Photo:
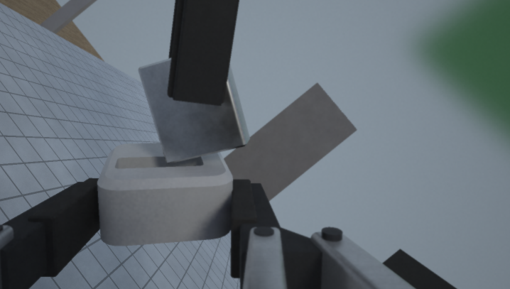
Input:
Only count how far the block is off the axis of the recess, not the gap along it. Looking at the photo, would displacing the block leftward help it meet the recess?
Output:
Yes

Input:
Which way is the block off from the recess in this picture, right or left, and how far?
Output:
Right, 16 mm

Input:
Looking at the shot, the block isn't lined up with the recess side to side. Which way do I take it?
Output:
Left

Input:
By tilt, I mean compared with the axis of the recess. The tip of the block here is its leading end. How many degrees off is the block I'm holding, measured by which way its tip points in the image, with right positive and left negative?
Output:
16°

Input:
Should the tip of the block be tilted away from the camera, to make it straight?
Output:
Yes

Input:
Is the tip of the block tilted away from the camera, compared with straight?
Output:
No

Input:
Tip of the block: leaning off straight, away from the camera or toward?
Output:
Toward

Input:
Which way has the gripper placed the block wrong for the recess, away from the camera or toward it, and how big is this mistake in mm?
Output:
Toward the camera, 4 mm.
